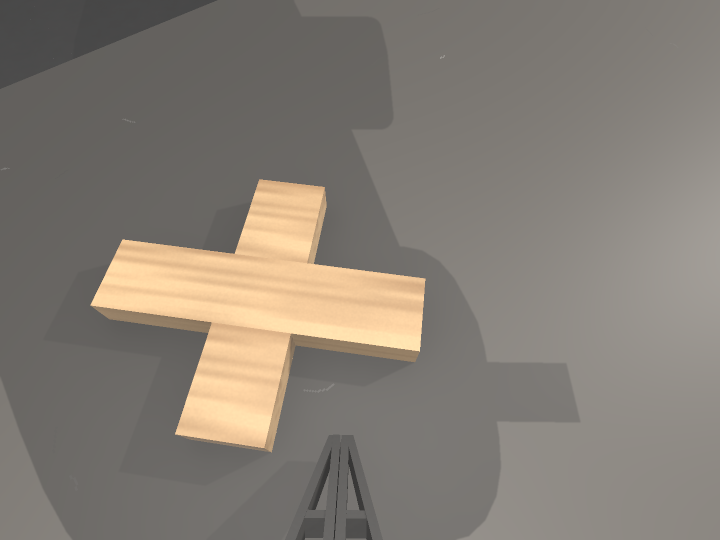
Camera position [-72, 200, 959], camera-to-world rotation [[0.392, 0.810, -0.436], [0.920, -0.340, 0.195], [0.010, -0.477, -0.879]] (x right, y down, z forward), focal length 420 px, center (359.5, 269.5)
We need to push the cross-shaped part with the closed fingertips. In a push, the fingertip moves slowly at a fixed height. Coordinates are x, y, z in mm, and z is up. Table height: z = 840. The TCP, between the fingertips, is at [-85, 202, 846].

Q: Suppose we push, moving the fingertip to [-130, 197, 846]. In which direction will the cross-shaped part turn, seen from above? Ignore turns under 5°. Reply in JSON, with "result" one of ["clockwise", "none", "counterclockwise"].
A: {"result": "none"}

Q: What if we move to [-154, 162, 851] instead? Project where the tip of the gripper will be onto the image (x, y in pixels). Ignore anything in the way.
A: [128, 264]

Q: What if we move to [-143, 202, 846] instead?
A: [271, 257]
